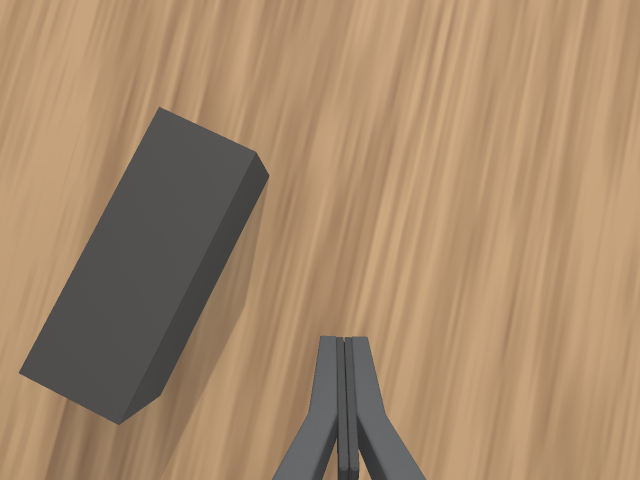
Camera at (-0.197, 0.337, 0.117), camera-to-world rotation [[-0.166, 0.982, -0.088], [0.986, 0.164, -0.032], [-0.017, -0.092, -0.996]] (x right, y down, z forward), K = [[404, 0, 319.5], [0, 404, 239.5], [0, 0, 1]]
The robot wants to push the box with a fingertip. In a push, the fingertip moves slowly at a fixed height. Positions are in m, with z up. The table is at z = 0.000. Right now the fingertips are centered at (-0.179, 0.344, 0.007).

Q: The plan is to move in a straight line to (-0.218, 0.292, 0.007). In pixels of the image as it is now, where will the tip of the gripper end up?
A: (182, 176)

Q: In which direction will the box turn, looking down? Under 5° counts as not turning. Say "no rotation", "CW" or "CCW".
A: CCW
